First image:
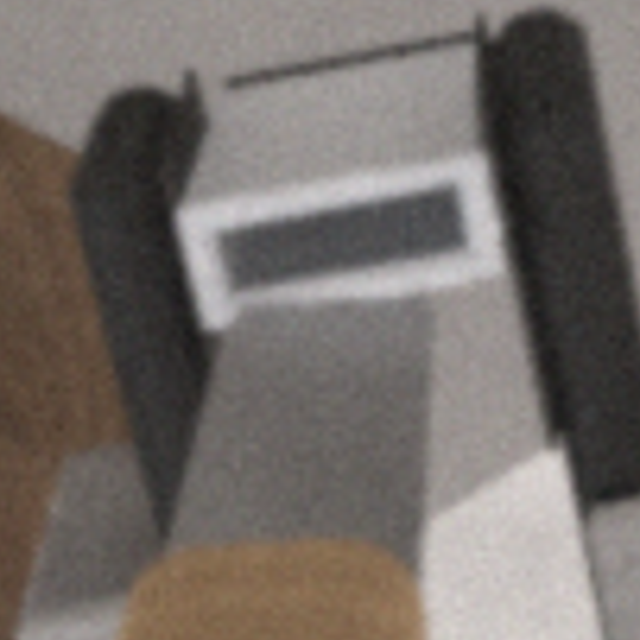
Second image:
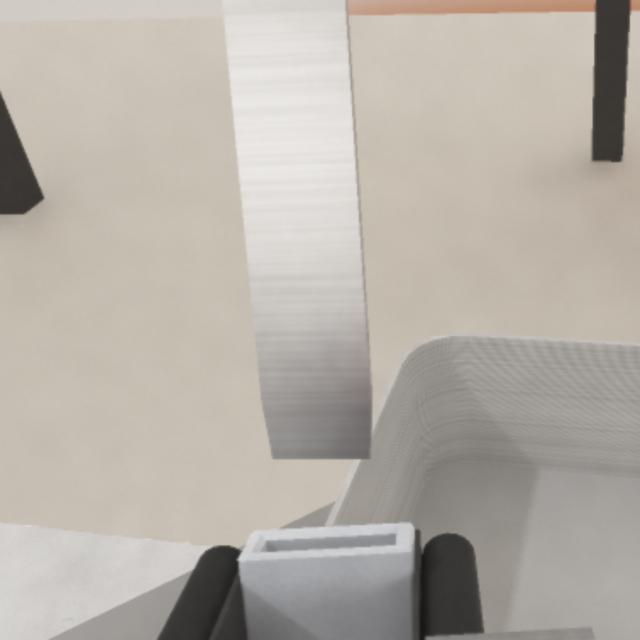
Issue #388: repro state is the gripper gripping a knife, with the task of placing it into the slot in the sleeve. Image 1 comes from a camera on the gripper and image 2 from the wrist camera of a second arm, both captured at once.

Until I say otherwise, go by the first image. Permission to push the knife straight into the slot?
No. Twist the knife 8° anticlockwise, as seen from its back end. Then guide it straight in.
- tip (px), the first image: (336, 303)
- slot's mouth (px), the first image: (341, 242)
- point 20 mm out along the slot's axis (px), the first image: (326, 329)
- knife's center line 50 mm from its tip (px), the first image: (289, 587)
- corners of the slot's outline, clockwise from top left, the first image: (213, 233), (456, 186), (470, 251), (228, 298)
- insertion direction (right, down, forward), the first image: [-0.03, -0.29, 0.96]
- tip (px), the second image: (321, 458)
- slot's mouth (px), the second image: (329, 539)
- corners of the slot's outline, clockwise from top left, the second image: (265, 535), (396, 528), (395, 542), (258, 550)
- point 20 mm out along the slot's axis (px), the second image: (317, 396)
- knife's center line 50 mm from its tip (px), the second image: (289, 52)
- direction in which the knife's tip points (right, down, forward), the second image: [0.03, 0.97, 0.25]
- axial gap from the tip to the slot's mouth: 12 mm
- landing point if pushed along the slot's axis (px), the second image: (328, 541)
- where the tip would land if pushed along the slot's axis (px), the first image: (345, 253)
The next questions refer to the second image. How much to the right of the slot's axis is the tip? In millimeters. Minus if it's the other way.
0
